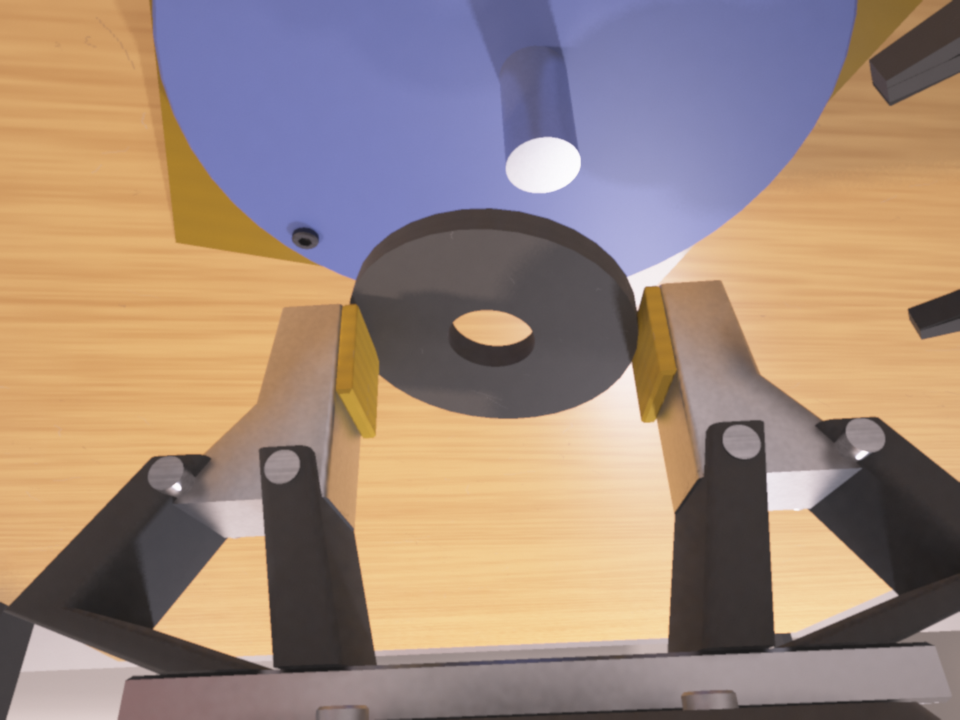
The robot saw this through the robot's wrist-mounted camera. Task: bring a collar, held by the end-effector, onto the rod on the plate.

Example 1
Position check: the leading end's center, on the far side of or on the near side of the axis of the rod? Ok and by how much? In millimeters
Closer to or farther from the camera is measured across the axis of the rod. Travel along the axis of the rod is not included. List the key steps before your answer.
Leading end at (493, 318), rod at (542, 166)
Gap along the axis ≈ 28.9 mm
Pushed straight on, it lands at (486, 187)
Its miss has a component of 15.2 px to the far side
Scale that way ≈ 3.97 px/mm
Offset = 15.2 / 3.97 = 3.8 mm
Answer: 3.8 mm to the far side
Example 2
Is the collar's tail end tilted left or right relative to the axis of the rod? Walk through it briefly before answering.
Leading end at (493, 318)
10 mm back along its center line: (488, 366)
If it were straight, that would be at (496, 371)
The difference has a component of 7.3 px left
At about 6.39 px/mm, that's 7.3 / 6.39 = 1.1 mm
Its tail end leans asin(1.1 / 10) = 6° that way, so its leading end points right
Answer: left
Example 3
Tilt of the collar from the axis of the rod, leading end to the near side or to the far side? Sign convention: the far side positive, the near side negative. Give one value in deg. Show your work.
Leading end at (493, 318)
10 mm back along its center line: (488, 366)
If it were straight, that would be at (496, 371)
The difference has a component of 5.0 px to the near side
At about 3.06 px/mm, that's 5.0 / 3.06 = 1.6 mm
Its tail end leans asin(1.6 / 10) = 9° that way, so its leading end points to the far side
Answer: 9
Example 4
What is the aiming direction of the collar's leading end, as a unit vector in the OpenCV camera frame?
[0.10, -0.79, 0.61]
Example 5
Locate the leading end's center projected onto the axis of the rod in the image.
(557, 299)
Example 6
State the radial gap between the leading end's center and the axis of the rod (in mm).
11.2
